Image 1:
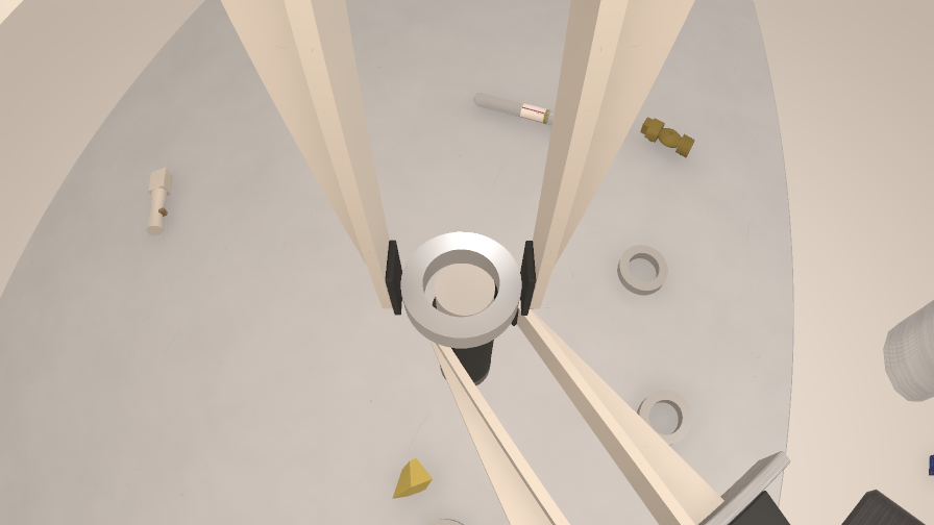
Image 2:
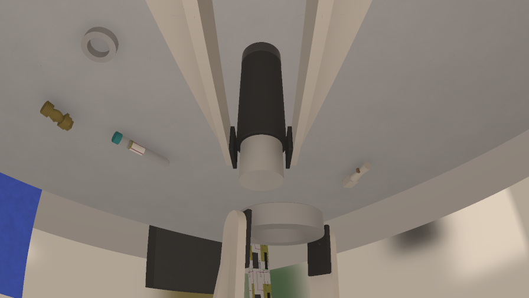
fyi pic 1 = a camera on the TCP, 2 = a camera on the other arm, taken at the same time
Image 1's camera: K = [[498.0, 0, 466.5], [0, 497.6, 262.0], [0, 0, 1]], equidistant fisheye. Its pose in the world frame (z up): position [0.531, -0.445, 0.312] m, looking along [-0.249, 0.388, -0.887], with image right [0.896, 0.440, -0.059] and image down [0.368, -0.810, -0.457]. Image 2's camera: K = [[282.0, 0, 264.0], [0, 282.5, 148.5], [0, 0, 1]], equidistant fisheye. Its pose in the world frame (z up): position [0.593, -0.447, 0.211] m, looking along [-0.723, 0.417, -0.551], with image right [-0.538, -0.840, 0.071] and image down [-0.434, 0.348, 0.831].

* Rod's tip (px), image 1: (464, 287)
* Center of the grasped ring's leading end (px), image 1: (461, 294)
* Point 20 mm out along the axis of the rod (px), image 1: (464, 260)
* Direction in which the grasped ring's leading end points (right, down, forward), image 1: [0.00, 0.52, 0.86]
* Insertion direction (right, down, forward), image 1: [0.00, 0.48, 0.88]
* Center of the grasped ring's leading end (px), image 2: (280, 217)
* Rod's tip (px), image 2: (261, 181)
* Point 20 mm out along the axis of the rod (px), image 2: (261, 220)
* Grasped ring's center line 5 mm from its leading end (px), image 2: (280, 228)
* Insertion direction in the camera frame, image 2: [-0.01, -0.83, 0.56]
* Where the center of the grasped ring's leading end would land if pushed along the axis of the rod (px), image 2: (278, 169)
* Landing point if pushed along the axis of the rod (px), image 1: (461, 322)
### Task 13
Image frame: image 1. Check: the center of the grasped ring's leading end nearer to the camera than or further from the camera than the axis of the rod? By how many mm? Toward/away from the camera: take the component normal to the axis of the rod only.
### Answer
Nearer, 14 mm
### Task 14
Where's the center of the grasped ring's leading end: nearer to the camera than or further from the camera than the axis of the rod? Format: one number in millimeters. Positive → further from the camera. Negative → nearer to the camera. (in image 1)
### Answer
-14
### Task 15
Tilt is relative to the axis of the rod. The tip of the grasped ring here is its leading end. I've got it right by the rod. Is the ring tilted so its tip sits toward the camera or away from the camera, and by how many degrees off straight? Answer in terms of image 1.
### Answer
Tip toward the camera, 3°
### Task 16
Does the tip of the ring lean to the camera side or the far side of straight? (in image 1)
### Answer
It leans to the camera side, by 3°.
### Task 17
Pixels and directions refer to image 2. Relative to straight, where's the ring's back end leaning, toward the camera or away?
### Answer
It's leaning away from the camera.
